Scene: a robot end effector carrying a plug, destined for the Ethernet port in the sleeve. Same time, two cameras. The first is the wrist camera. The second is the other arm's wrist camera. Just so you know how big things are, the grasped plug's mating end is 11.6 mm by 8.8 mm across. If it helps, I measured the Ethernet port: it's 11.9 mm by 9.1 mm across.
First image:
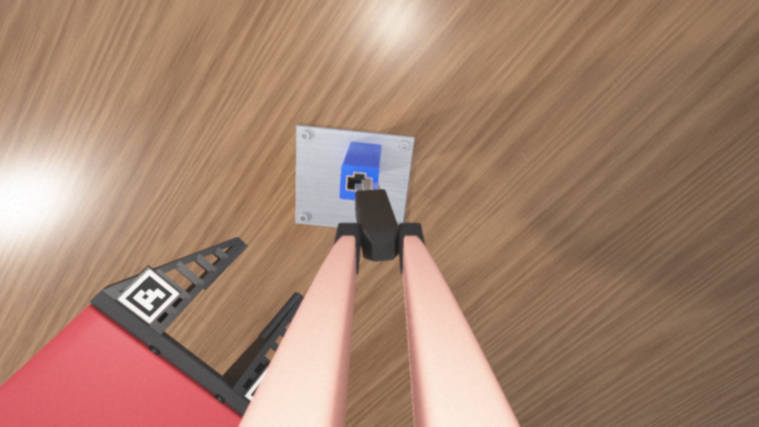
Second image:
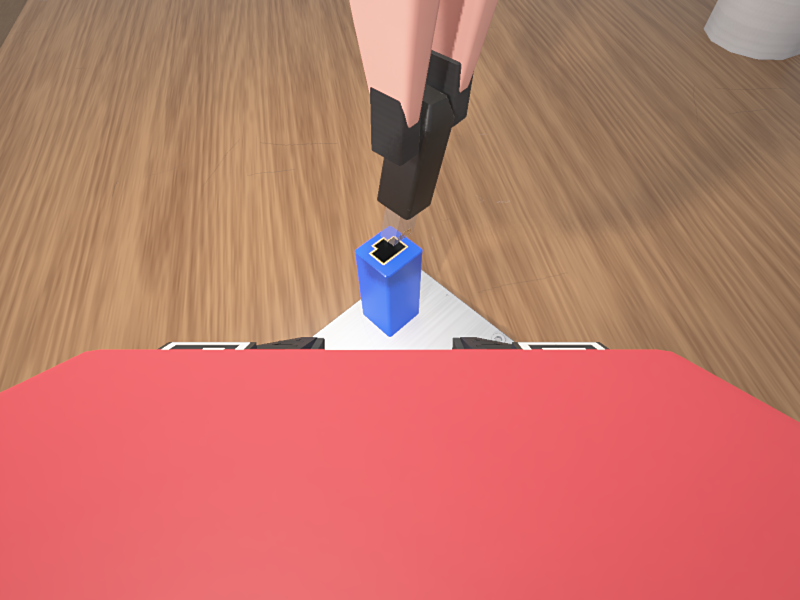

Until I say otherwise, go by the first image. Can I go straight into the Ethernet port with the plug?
Not yet. Swing the plug's back end 11° to the left and 2° toward the viewer, pivoting on its tip. Twist it 5° clockwise, as seen from its back end. Move the plug 4.3 mm to the left. Then push it straight in.
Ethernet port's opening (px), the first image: [358, 184]
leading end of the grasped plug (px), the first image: [366, 189]
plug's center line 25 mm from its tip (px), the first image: [373, 213]
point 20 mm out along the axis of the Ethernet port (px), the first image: [355, 199]
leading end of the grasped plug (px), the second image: [396, 234]
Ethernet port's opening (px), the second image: [388, 250]
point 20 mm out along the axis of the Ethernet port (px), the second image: [387, 212]
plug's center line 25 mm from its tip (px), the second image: [409, 179]
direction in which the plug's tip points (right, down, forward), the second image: [-0.17, 0.63, 0.76]
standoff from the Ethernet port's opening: 5.6 mm
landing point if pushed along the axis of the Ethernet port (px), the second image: [397, 244]
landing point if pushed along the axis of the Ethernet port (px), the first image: [367, 185]

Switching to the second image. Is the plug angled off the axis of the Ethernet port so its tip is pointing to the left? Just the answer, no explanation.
yes

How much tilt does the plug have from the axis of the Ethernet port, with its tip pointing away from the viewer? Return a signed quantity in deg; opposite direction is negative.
-5

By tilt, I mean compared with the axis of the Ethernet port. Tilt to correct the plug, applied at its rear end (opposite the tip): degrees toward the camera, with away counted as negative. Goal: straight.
5°
